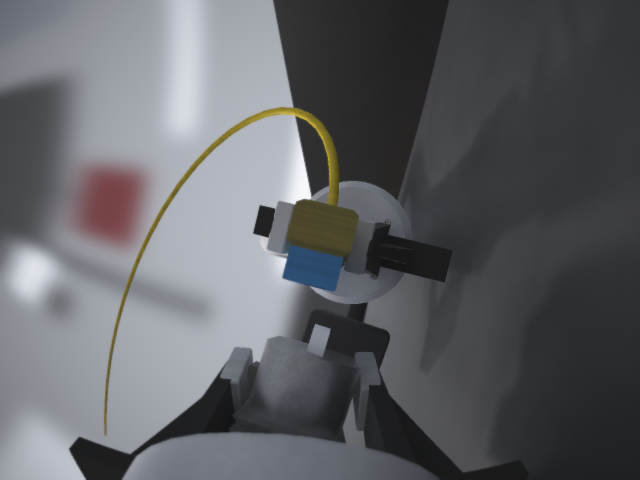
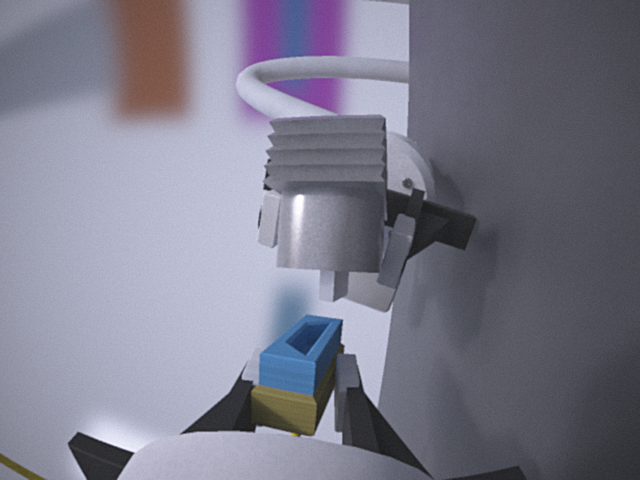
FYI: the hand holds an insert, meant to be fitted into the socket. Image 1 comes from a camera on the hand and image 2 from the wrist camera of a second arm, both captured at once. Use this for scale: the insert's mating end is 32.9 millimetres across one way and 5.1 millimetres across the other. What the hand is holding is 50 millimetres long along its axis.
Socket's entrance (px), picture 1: (312, 286)
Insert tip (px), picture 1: (322, 326)
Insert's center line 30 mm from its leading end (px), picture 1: (297, 406)
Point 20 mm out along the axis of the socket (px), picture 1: (299, 341)
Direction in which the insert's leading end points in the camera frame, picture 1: [0.28, -0.92, 0.27]
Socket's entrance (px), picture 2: (309, 333)
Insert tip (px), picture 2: (333, 297)
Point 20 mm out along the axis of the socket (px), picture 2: (314, 273)
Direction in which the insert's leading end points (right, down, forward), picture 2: [-0.06, 0.99, -0.11]
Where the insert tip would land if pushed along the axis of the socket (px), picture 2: (330, 334)
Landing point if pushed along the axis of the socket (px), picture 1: (331, 291)
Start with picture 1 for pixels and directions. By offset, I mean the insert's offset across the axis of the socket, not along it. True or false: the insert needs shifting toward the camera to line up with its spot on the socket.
False
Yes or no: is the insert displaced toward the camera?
Yes
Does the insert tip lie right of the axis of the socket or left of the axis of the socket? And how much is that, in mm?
Right, 6.6 mm
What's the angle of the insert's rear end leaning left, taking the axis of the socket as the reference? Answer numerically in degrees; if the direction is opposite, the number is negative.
3
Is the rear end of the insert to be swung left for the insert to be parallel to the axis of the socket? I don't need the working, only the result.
No
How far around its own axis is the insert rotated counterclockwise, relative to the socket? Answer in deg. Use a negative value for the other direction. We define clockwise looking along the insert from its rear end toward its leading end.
0
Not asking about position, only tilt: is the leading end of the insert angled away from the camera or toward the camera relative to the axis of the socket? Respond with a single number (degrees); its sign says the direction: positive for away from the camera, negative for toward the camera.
6
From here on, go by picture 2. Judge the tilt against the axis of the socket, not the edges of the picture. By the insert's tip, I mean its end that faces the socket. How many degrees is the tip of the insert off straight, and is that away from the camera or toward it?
6°, toward the camera
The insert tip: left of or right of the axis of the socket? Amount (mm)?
Right, 6.9 mm
